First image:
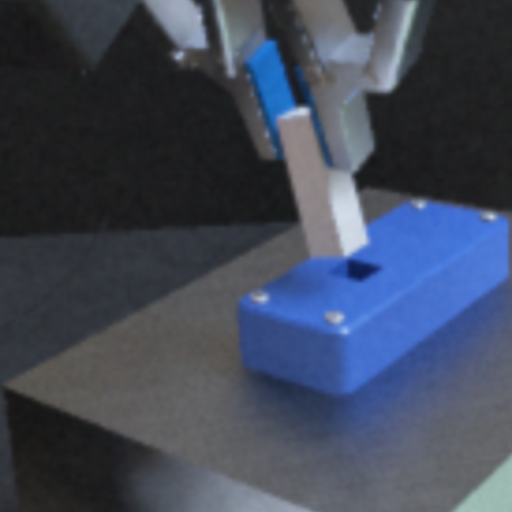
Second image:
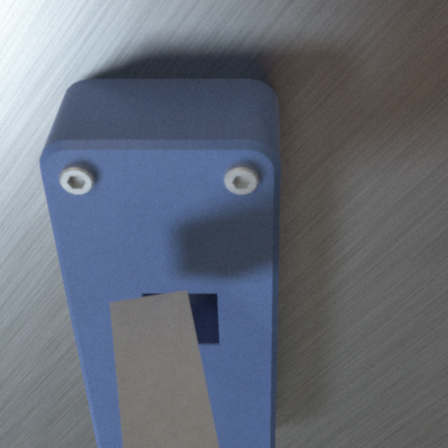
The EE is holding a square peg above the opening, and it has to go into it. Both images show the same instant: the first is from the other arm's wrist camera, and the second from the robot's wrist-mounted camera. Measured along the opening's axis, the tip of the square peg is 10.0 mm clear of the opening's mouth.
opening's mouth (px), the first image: (354, 269)
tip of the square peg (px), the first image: (339, 250)
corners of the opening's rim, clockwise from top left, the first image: (323, 272), (347, 258), (384, 266), (361, 281)
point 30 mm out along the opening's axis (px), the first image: (349, 165)
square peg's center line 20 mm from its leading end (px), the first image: (321, 178)
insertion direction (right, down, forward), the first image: [0.10, 0.96, 0.27]
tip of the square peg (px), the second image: (151, 321)
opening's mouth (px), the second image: (182, 320)
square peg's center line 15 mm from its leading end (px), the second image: (164, 408)
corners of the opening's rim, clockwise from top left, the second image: (142, 294), (217, 294), (219, 344), (148, 344)
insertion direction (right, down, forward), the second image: [0.00, -0.58, 0.81]
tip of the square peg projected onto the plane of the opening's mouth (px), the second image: (158, 271)
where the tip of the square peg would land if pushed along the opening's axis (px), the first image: (341, 285)
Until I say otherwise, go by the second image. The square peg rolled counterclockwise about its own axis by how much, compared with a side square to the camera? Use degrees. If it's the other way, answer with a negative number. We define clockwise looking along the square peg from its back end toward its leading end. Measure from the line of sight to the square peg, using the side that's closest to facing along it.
-1
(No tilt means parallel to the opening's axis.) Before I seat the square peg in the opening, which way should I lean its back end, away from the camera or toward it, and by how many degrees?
Away from the camera, by 2 degrees.
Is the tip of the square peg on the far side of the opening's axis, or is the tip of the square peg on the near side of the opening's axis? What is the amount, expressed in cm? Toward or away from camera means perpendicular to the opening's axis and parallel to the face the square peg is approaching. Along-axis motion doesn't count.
near side, 1.03 cm
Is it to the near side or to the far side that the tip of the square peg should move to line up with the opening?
far side
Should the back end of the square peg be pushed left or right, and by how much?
Left, 13°
